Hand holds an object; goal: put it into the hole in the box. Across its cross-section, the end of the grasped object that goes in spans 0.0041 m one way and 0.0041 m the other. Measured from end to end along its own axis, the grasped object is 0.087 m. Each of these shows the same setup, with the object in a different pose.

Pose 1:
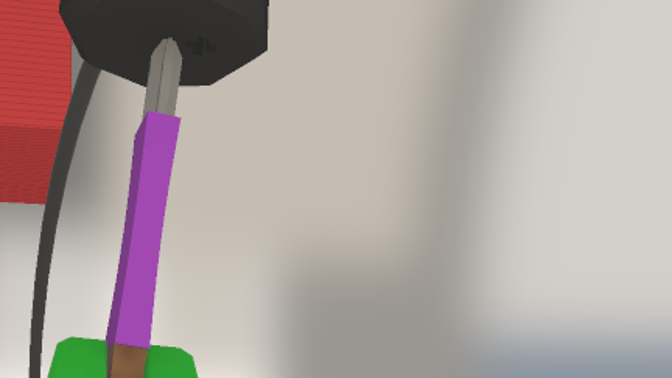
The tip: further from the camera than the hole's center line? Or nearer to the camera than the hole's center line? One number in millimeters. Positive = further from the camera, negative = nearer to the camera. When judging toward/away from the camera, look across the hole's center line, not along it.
-1
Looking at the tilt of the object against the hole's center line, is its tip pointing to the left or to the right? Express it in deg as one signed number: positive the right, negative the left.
4
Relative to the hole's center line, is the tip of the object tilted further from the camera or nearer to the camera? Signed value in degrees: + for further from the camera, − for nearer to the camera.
-4

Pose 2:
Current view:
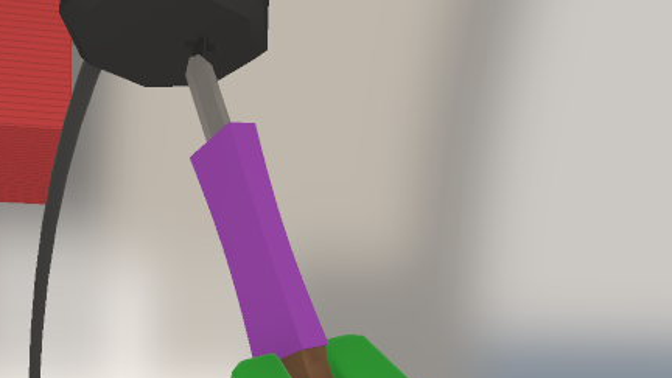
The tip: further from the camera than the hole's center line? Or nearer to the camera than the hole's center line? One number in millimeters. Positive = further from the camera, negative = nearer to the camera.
-2
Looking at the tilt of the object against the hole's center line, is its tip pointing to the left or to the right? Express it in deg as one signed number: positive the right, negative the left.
-19
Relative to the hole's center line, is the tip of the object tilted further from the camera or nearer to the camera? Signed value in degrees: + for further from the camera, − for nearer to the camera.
-1

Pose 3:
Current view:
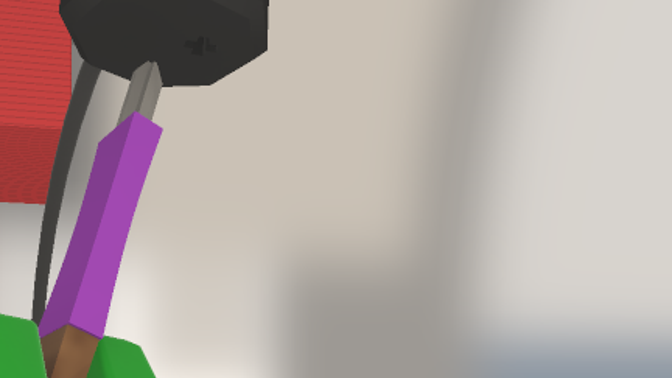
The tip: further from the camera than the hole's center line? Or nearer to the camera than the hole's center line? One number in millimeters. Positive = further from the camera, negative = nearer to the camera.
0
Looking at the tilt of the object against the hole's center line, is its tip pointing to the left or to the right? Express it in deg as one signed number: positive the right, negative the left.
10
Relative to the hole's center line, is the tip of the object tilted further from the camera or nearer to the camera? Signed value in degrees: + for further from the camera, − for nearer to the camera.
13

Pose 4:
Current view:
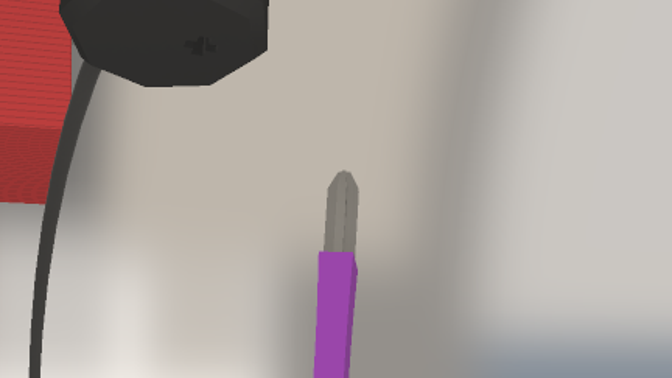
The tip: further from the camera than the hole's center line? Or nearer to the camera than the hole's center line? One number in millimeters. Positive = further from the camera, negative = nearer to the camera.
6
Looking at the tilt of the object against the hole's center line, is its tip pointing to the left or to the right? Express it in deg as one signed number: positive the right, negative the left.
3
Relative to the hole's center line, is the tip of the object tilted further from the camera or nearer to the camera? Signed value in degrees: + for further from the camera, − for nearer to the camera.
-3

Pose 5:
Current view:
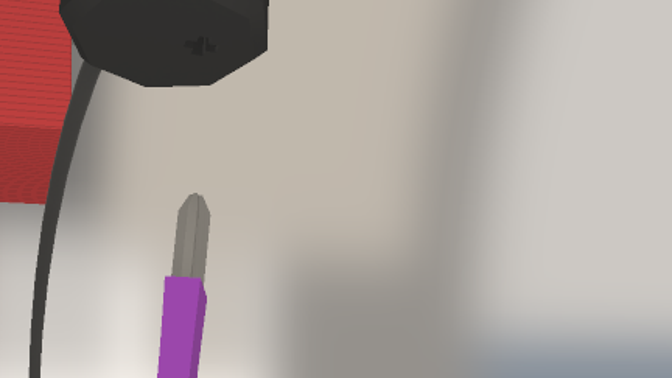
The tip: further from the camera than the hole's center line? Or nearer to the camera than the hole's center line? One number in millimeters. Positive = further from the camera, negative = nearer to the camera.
-1
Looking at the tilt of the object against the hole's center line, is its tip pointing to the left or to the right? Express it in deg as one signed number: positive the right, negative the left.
3
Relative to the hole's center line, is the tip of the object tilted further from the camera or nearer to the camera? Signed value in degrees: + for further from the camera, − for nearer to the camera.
1

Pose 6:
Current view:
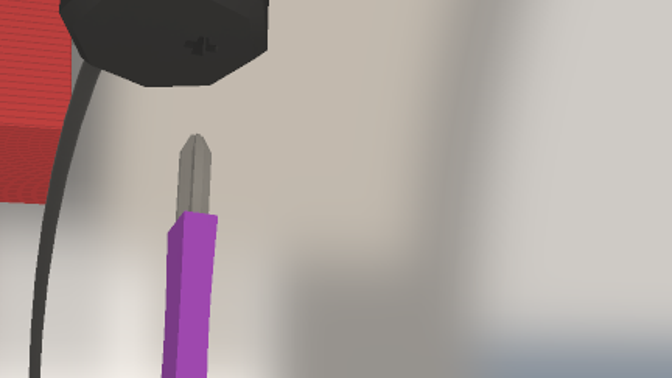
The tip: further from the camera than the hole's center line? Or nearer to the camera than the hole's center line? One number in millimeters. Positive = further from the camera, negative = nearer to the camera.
0
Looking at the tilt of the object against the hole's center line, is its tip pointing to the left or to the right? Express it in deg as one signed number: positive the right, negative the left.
0
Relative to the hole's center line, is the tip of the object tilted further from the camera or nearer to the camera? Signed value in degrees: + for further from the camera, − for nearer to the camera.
0

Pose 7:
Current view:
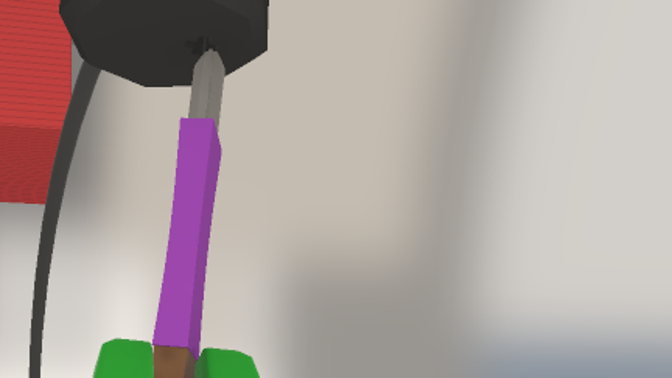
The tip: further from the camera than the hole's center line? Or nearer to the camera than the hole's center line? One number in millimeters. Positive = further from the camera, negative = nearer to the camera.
0
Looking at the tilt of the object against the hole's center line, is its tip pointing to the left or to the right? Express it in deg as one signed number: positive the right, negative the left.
3
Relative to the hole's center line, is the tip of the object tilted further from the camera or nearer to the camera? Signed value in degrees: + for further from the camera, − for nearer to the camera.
1

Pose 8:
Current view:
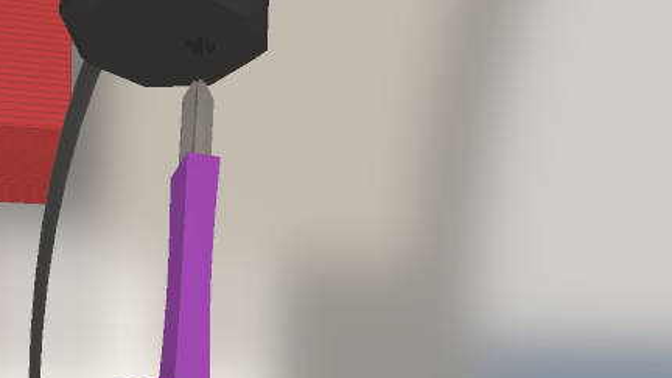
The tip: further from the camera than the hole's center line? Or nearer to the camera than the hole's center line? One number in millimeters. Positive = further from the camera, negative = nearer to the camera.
0
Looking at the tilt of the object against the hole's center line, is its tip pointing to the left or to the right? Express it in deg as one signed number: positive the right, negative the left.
0
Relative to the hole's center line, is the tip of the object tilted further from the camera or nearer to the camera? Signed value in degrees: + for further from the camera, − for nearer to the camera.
0
